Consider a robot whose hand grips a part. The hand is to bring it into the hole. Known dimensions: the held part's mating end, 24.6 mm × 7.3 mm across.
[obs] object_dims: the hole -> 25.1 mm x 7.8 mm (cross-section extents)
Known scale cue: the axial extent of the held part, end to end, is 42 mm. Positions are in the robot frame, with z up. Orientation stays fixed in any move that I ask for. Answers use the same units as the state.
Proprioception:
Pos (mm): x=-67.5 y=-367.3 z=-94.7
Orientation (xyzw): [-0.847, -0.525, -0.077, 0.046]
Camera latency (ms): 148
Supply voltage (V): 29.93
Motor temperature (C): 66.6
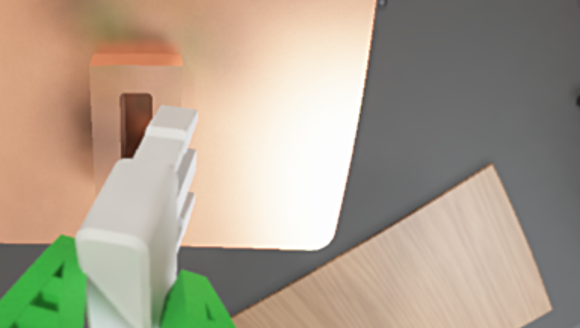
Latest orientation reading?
[-0.847, -0.525, -0.077, 0.046]
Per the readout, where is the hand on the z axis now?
-94.7
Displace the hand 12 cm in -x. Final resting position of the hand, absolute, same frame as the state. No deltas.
x=-187.5 y=-367.3 z=-94.7
